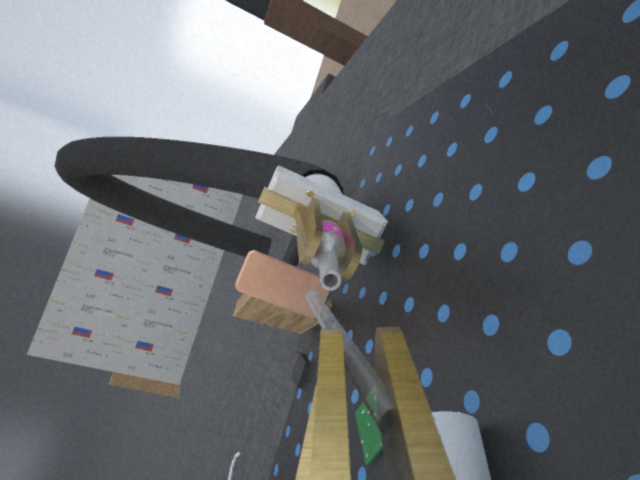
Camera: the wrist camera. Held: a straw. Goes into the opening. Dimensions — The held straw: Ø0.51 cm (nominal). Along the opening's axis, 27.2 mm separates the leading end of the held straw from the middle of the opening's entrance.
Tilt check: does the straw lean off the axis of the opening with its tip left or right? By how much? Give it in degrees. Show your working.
Tip at (311, 296)
50 mm back along its center line: (337, 335)
If it were straight, that would be at (311, 370)
The difference has a component of 27.5 px right
At about 3.64 px/mm, that's 27.5 / 3.64 = 7.6 mm
Its rear end leans asin(7.6 / 50) = 9° that way, so its tip points left
Final answer: Left, 9°
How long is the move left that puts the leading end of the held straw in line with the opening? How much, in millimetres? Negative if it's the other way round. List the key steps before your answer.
Tip at (311, 296), opening at (330, 280)
Gap along the axis ≈ 27.2 mm
Pushed straight in, it lands at (311, 272)
Its miss has a component of 18.3 px left
Scale that way ≈ 2.14 px/mm
Offset = 18.3 / 2.14 = 8.6 mm
Final answer: -8.6
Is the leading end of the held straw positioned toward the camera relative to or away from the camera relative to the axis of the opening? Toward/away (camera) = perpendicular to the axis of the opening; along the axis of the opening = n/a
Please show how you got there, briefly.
Tip at (311, 296), opening at (330, 280)
Gap along the axis ≈ 27.2 mm
Pushed straight in, it lands at (311, 272)
Its miss has a component of 9.5 px toward the camera
Scale that way ≈ 2.0 px/mm
Offset = 9.5 / 2.0 = 4.8 mm
Final answer: Toward
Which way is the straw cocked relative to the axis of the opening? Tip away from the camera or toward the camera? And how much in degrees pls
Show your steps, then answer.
Tip at (311, 296)
50 mm back along its center line: (337, 335)
If it were straight, that would be at (311, 370)
The difference has a component of 30.0 px toward the camera
At about 3.2 px/mm, that's 30.0 / 3.2 = 9.4 mm
Its rear end leans asin(9.4 / 50) = 11° that way, so its tip points away from the camera
Final answer: Away, 11°
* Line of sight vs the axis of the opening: 22°
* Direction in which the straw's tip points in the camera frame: [-0.18, -0.08, 0.98]
